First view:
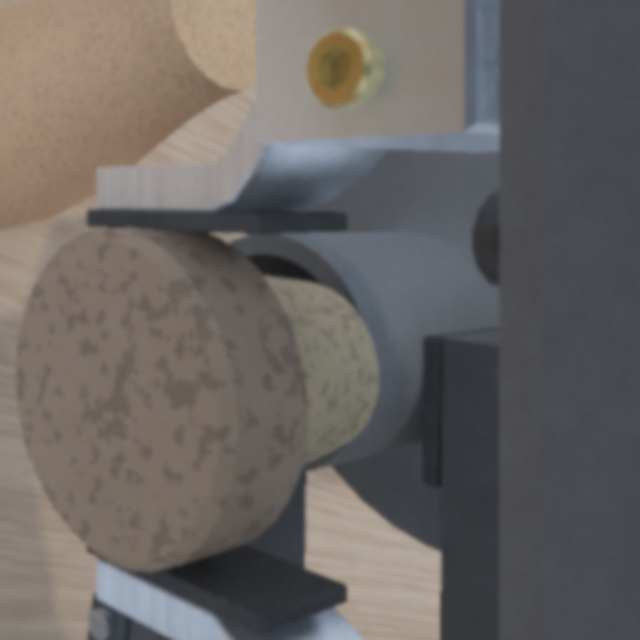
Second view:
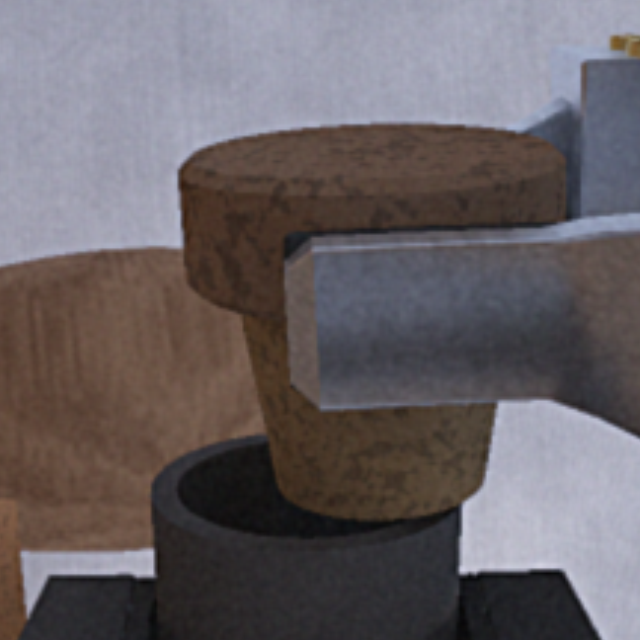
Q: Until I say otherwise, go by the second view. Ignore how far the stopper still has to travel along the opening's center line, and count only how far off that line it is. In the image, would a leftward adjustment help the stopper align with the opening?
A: Yes

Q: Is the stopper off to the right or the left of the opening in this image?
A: The right

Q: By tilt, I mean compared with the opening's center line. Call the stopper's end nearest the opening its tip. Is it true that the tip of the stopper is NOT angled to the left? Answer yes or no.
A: yes

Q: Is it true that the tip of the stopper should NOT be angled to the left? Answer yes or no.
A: no
